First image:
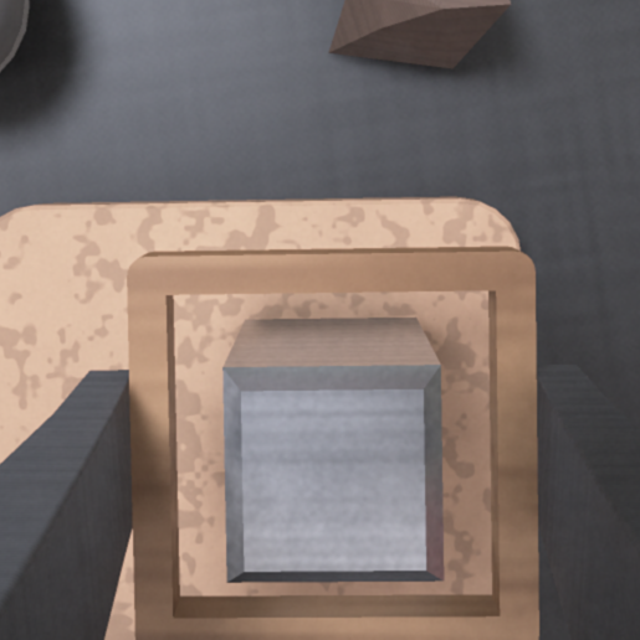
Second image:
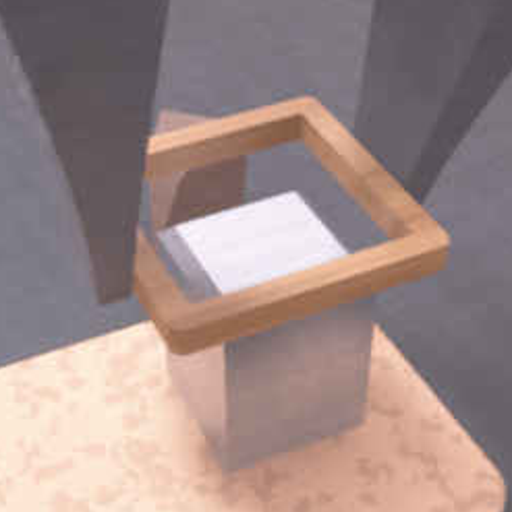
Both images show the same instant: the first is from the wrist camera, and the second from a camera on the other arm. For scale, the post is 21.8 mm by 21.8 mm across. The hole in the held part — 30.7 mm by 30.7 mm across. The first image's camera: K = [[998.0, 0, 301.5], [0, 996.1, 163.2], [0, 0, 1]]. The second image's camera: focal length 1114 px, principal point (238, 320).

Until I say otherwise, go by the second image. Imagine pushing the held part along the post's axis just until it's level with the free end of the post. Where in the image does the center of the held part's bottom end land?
(251, 228)
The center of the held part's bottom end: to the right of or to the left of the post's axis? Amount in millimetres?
left, 2 mm
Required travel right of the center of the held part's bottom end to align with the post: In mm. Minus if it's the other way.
2
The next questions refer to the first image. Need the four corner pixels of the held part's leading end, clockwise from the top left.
(135, 251), (525, 245), (529, 630), (144, 632)
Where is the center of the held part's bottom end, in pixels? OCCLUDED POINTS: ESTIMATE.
(332, 441)
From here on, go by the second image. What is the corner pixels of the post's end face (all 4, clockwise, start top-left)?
(174, 226), (294, 191), (358, 266), (231, 306)
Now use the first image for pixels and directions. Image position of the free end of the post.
(333, 480)
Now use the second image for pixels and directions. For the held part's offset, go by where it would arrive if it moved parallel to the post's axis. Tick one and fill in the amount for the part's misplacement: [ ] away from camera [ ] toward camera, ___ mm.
Away from camera, 4 mm
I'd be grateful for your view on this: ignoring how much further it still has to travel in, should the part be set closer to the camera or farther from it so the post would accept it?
closer
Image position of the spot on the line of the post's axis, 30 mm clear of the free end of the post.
(266, 38)
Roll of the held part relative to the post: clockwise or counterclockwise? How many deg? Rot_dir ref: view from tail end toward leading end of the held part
0°
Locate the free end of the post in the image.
(264, 245)
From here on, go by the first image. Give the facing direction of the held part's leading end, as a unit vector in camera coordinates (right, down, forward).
[0.03, -0.03, 1.00]
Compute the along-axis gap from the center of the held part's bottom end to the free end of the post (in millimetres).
0 mm
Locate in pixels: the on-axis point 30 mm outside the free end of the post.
(336, 628)
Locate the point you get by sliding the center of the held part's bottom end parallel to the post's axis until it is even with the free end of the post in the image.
(332, 440)
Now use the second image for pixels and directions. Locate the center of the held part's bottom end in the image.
(251, 226)
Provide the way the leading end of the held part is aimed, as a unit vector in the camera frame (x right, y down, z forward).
[0.01, 0.73, 0.69]
